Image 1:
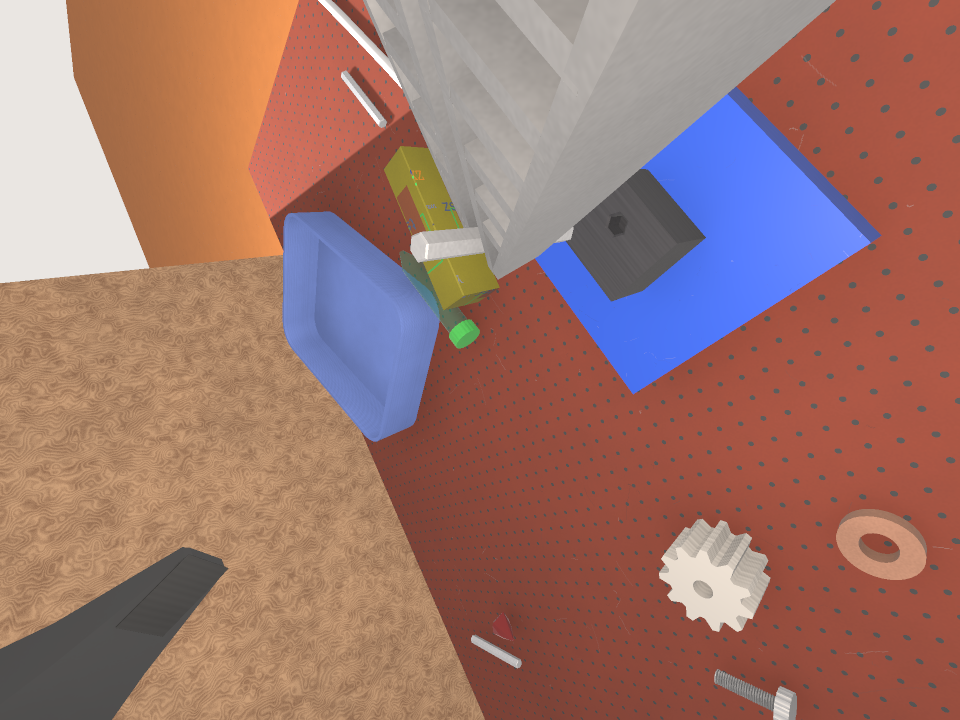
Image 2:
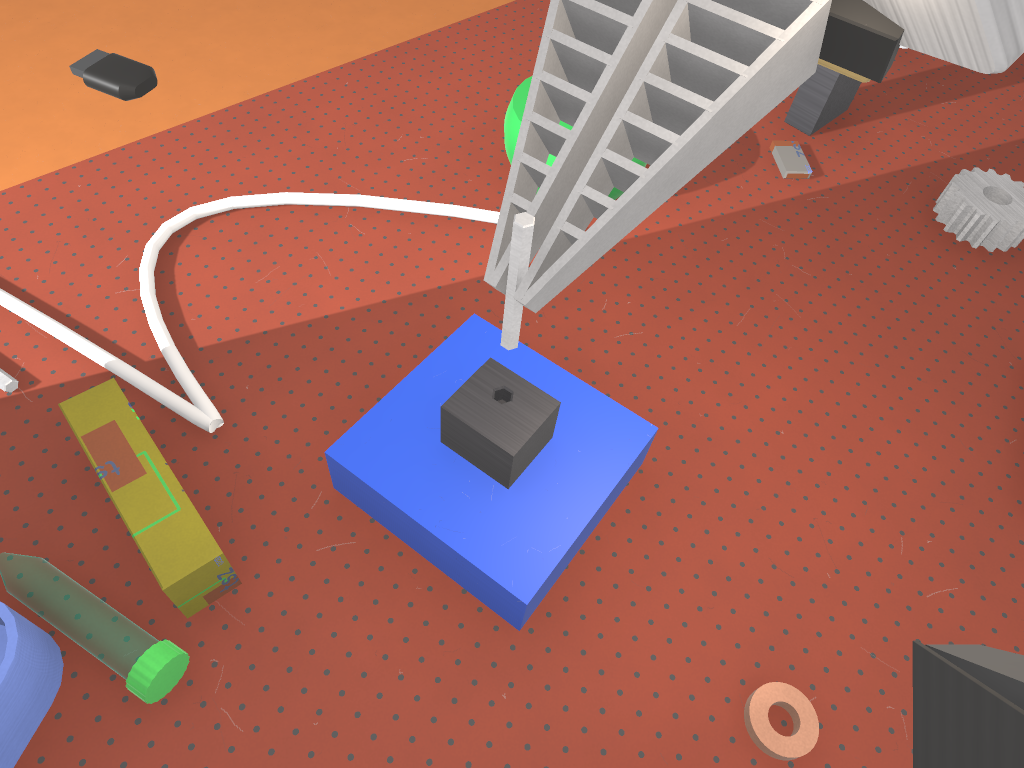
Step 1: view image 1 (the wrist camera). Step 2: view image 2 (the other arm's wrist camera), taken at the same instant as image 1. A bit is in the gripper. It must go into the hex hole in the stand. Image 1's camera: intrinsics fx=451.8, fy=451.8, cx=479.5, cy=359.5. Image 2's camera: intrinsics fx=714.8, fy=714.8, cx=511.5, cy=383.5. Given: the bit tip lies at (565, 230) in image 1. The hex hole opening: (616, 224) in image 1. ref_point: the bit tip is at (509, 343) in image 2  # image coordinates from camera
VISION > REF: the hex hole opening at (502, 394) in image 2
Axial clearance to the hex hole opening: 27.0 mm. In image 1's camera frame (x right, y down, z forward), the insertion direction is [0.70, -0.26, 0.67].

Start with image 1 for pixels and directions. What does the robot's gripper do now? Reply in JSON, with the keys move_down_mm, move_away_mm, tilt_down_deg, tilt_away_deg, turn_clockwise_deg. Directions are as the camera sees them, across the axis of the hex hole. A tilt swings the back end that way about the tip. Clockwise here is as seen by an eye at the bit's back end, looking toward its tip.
{"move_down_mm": -0.1, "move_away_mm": 0.1, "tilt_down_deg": 0, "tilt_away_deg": 0, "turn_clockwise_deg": 0}
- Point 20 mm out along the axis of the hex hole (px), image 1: (579, 228)
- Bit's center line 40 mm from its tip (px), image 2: (521, 244)
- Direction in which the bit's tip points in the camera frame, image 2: [-0.08, 0.58, 0.81]
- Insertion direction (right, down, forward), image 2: [-0.08, 0.59, 0.81]
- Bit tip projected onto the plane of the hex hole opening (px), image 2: (503, 395)
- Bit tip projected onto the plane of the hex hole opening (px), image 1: (616, 224)
